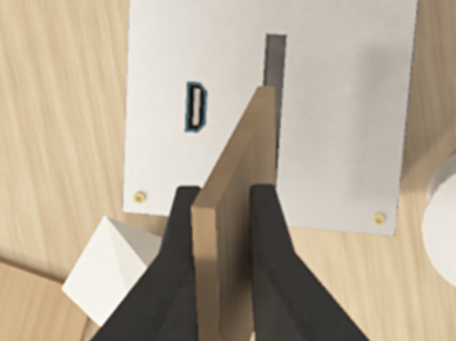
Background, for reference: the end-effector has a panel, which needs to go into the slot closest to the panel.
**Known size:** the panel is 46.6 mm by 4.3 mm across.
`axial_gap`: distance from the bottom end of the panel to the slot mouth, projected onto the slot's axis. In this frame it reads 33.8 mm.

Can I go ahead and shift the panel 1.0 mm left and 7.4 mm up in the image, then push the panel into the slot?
No. Tilt the panel's back end 6° right and 7° up in the image, pivoting on its leading end. Turn it 4° clockwise, as seen from its back end. Then make that move, and guide it straight in.

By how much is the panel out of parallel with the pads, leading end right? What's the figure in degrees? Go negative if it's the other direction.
+12
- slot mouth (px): (271, 113)
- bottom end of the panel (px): (267, 170)
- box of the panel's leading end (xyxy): [257, 85, 277, 249]
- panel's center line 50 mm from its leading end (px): (230, 268)
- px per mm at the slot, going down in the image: 3.2
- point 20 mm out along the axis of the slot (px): (267, 129)
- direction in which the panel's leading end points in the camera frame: [0.21, -0.29, 0.94]
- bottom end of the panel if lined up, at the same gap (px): (264, 142)
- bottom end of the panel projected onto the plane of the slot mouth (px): (274, 137)
